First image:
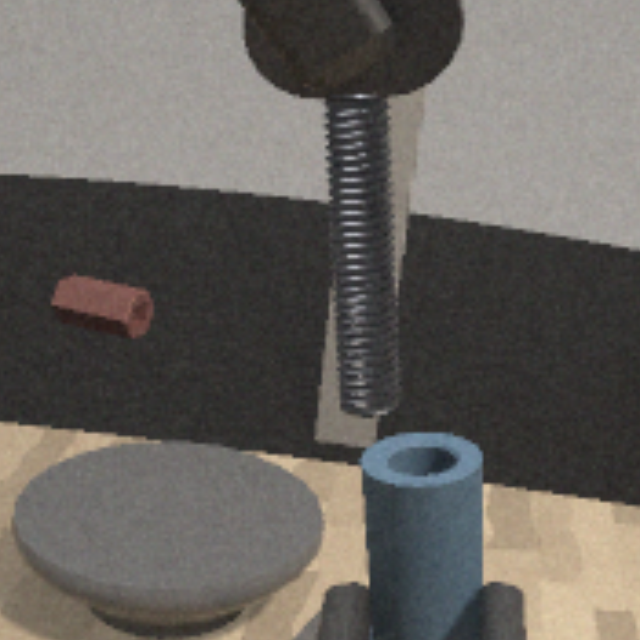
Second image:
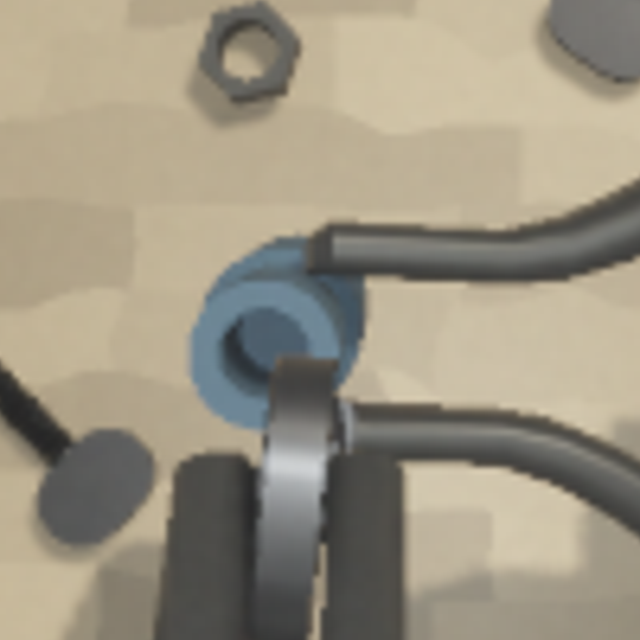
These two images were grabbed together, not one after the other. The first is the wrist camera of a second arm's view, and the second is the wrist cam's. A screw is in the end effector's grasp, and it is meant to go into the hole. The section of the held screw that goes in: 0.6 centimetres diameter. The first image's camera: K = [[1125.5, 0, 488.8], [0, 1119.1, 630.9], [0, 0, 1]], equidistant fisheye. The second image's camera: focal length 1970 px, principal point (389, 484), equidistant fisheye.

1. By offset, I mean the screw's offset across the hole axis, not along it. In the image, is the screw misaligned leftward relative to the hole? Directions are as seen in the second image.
No
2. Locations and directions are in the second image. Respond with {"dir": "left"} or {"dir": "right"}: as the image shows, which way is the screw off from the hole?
{"dir": "right"}
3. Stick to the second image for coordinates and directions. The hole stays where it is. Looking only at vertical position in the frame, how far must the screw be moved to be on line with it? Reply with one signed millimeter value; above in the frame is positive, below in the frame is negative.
+4.6 mm
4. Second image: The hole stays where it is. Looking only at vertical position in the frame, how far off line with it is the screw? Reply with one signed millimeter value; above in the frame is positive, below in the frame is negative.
-4.6 mm
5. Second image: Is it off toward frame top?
No
